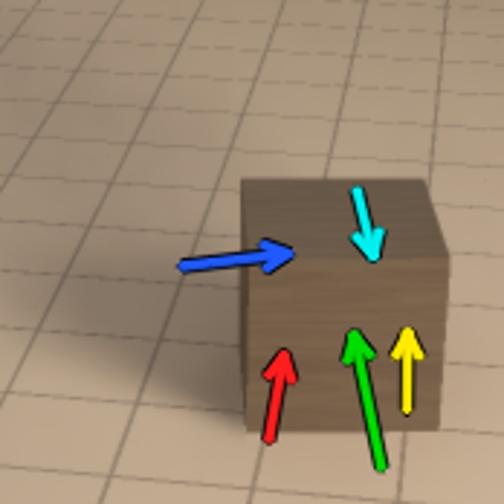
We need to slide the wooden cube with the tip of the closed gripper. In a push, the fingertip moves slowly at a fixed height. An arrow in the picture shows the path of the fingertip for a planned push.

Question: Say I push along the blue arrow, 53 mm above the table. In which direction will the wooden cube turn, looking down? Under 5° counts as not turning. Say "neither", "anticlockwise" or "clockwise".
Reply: neither
